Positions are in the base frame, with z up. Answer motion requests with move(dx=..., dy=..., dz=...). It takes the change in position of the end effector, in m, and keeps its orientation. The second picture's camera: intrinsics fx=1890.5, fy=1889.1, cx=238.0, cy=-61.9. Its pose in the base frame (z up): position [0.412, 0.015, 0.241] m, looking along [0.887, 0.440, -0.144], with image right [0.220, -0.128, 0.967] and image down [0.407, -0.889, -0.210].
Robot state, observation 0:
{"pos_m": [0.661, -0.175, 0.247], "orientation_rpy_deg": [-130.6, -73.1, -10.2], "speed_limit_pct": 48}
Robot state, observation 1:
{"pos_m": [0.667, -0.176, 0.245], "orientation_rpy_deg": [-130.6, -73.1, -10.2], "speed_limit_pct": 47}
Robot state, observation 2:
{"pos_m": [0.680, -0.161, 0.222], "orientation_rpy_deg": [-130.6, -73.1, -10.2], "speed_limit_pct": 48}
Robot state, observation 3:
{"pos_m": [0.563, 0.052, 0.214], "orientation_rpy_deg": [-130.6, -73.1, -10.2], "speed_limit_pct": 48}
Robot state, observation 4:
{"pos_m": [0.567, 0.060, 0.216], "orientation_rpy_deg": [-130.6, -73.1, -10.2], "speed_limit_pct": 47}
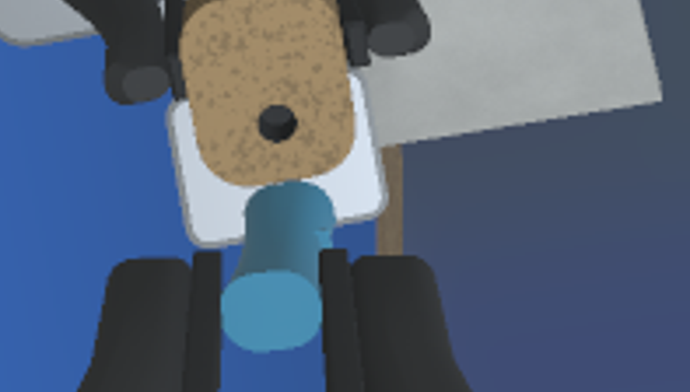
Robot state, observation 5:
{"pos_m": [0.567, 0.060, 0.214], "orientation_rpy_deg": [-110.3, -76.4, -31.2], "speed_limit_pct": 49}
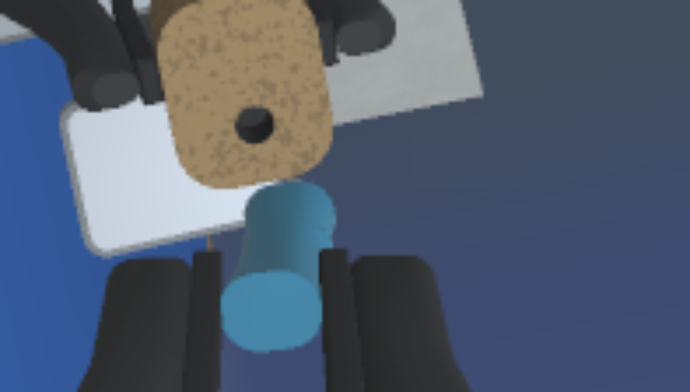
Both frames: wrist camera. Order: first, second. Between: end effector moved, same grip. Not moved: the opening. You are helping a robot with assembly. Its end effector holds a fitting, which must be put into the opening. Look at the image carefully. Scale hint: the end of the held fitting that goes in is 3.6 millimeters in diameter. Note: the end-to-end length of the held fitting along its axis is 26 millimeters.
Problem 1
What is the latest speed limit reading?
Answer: 49%
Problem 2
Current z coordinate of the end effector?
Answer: 0.214 m
